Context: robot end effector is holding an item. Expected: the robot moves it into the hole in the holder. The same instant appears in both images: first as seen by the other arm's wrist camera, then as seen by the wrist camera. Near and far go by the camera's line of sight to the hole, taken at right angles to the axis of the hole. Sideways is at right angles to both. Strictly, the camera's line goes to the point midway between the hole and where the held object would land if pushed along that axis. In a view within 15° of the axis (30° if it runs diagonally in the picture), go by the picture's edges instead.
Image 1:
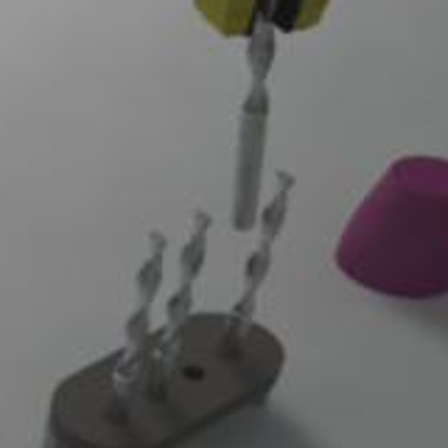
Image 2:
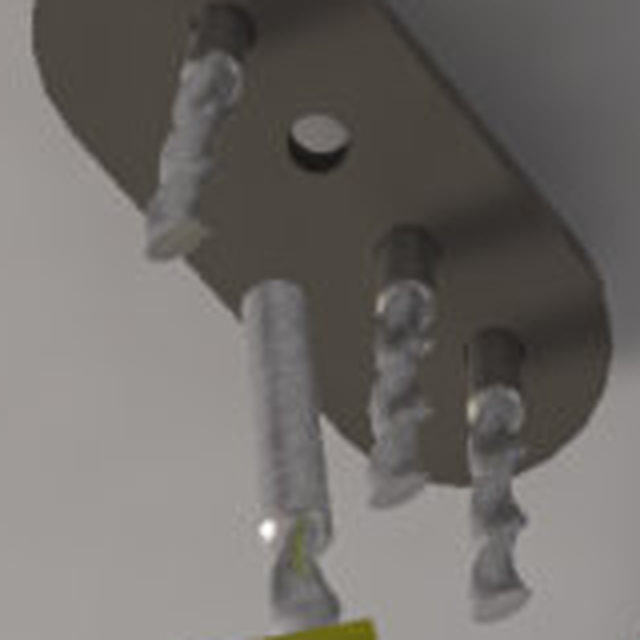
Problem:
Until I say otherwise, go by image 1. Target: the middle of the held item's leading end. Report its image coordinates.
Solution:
(243, 225)

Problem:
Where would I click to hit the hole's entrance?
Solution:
(192, 373)

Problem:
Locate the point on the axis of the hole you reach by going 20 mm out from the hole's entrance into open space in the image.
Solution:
(214, 298)

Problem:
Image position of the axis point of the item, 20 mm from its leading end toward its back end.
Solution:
(251, 139)

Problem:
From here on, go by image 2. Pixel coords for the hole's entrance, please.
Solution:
(317, 144)

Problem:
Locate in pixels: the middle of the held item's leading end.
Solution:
(274, 303)

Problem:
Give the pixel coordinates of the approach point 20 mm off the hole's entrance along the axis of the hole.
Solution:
(306, 237)

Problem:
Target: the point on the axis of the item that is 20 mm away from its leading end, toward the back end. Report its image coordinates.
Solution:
(291, 478)

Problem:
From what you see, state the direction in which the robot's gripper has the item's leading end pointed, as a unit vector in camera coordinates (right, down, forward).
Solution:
[-0.11, -0.69, 0.72]

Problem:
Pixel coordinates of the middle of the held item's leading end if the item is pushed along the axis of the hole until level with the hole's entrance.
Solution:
(300, 123)

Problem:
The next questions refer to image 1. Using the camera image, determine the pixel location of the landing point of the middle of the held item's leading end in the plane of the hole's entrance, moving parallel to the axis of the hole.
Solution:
(199, 369)

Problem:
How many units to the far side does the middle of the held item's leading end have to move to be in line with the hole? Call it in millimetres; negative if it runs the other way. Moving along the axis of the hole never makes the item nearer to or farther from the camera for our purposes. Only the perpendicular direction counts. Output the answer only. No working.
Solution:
-2.0

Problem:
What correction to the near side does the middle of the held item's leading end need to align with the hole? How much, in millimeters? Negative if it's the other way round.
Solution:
2.0

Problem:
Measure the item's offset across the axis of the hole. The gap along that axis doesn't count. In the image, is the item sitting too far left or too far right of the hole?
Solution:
Right

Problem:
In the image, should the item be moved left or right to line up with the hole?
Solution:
Left

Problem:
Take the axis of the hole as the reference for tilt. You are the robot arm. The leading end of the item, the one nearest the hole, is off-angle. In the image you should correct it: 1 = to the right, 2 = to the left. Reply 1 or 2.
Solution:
2

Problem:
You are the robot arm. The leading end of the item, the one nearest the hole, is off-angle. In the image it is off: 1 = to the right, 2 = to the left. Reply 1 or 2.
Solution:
1

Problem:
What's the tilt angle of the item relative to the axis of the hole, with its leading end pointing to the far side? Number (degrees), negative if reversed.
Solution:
10

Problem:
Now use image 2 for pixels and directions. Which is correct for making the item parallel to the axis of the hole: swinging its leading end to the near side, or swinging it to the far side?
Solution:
Far side

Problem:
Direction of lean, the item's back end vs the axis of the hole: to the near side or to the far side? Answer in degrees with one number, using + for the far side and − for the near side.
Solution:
11
